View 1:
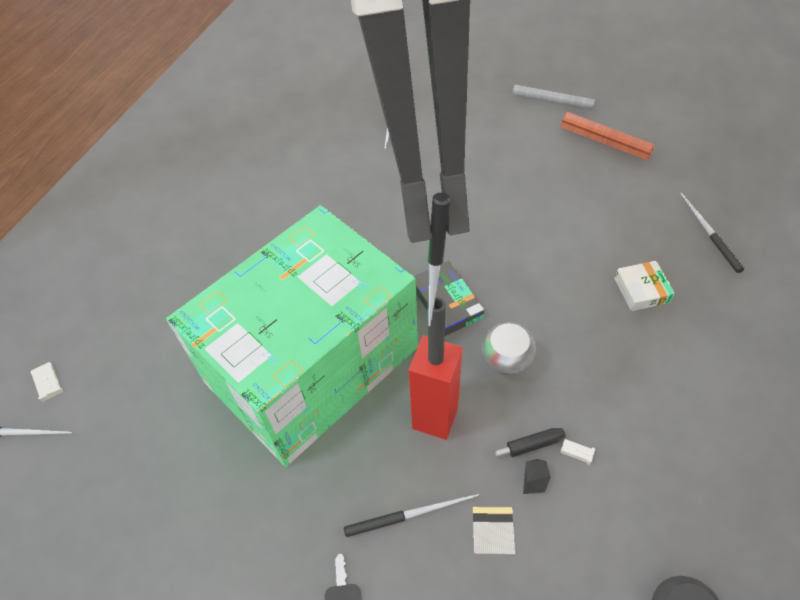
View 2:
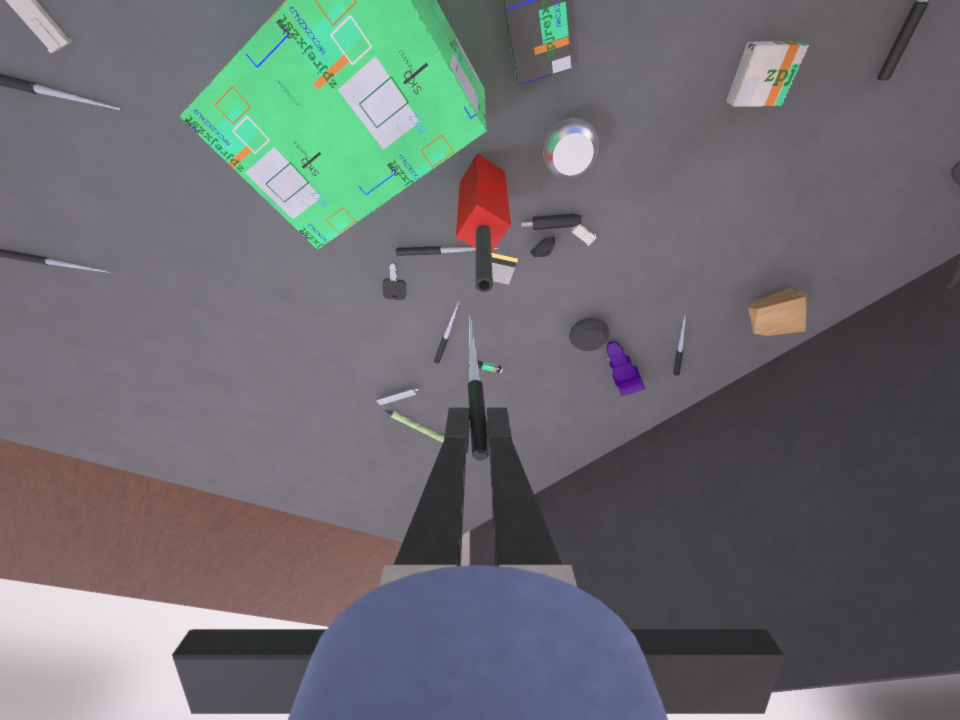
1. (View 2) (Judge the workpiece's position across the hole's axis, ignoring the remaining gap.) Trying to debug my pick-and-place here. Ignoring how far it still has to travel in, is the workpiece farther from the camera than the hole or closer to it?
Farther

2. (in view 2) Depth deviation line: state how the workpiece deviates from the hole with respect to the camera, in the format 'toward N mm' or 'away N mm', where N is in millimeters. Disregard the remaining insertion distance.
away 16.9 mm

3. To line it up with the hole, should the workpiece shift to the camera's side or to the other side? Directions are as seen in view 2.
the camera's side

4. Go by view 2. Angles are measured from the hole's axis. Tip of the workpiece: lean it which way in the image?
Right

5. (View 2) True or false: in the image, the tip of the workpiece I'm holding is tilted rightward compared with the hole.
False

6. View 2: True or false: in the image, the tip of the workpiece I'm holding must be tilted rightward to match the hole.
True

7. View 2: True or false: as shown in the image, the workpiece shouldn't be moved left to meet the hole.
True

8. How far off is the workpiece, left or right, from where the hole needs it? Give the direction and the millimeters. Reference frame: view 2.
8.2 mm left

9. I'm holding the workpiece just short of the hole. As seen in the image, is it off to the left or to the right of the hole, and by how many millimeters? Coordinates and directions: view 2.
To the left, 8.2 mm
